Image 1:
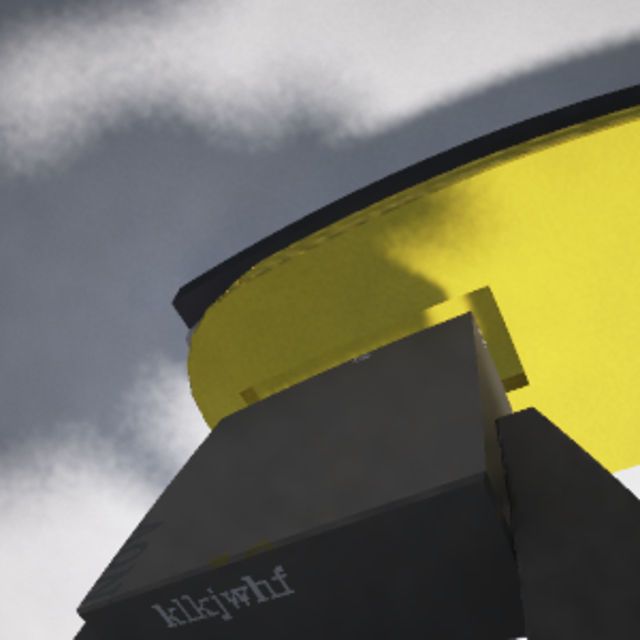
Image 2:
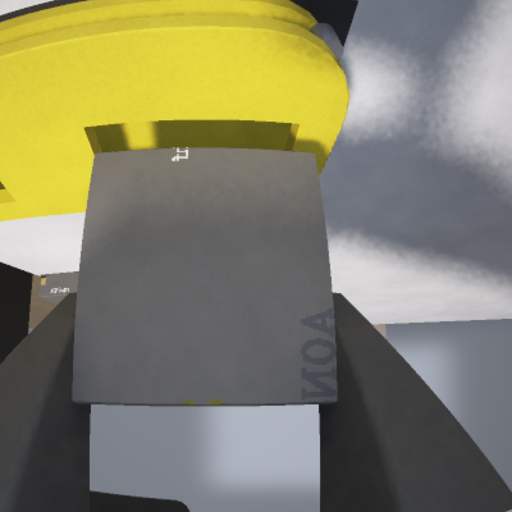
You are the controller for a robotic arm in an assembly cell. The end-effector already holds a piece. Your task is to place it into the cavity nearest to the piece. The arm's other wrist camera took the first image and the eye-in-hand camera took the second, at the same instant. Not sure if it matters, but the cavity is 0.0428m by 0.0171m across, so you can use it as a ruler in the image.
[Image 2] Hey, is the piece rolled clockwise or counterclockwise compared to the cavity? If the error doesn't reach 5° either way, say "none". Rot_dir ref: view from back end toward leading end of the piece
none

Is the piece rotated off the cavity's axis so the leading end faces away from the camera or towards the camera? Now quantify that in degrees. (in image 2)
Towards, 4.9°

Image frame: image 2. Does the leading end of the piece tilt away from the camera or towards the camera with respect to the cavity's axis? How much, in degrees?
Towards, 4.9°

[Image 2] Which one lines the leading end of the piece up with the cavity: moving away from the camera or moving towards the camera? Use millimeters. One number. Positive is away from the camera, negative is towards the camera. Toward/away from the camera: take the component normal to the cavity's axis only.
+0.1

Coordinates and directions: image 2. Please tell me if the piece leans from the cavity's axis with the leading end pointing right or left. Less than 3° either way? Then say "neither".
neither

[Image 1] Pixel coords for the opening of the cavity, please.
(380, 385)

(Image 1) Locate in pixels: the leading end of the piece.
(361, 410)

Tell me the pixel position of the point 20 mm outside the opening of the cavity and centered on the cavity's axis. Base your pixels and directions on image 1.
(368, 453)

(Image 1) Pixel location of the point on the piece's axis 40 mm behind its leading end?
(298, 584)

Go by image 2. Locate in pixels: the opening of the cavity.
(191, 148)

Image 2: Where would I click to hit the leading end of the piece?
(204, 169)

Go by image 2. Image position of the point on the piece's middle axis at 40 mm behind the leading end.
(204, 371)

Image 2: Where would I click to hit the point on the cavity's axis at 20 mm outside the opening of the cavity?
(190, 227)

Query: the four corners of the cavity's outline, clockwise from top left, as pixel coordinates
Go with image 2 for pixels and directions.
(83, 127), (299, 123), (284, 175), (102, 177)

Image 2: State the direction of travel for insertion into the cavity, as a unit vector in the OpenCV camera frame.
[0.00, -0.97, 0.23]

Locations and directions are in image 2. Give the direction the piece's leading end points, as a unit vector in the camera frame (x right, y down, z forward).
[0.00, -0.99, 0.15]

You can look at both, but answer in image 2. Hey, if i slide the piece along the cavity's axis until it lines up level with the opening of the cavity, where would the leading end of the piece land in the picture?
(204, 147)

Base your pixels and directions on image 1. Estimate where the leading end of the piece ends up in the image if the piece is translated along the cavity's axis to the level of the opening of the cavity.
(365, 392)

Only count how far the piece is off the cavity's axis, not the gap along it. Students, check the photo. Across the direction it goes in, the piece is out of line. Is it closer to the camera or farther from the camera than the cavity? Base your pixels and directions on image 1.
Farther
